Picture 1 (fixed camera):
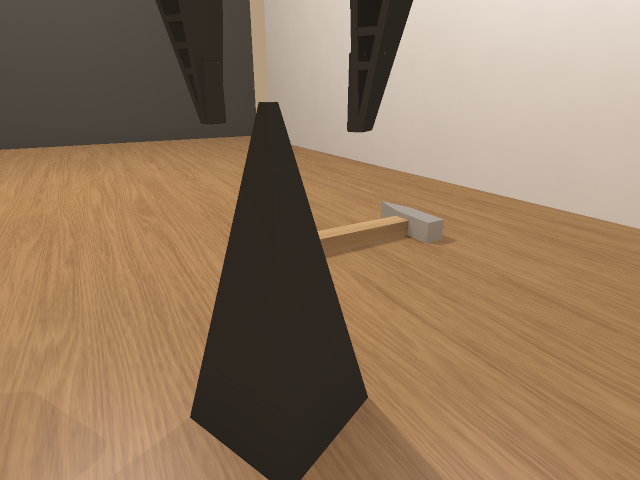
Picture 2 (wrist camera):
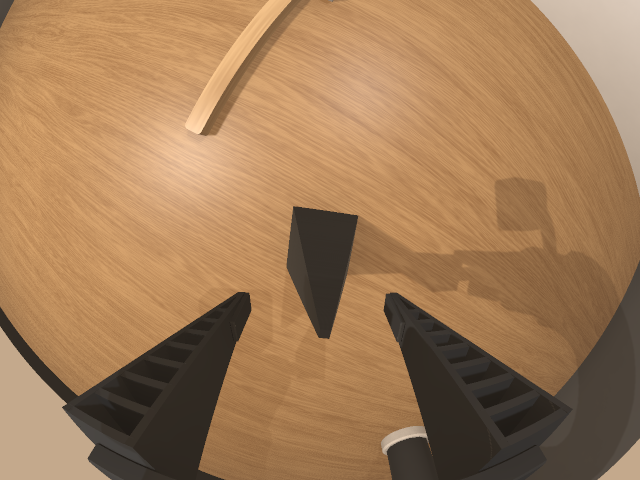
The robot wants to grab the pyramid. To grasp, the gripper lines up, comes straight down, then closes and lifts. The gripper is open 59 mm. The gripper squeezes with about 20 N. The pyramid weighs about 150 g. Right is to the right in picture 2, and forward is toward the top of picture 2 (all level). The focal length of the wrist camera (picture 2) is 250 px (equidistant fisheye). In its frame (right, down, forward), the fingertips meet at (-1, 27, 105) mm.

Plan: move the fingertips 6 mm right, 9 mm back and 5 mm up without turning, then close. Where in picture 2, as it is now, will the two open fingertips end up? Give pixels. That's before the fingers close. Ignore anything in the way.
(263, 324) and (397, 323)

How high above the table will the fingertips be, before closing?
129 mm

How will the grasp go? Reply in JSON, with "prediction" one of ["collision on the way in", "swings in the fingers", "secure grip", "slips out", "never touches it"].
{"prediction": "secure grip"}

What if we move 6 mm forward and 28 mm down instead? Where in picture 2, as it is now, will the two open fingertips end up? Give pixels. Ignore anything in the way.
(262, 264) and (372, 264)

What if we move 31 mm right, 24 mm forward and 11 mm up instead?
(320, 260) and (467, 258)

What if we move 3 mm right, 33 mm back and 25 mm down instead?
(272, 328) and (372, 328)

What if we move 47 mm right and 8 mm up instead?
(361, 312) and (481, 303)
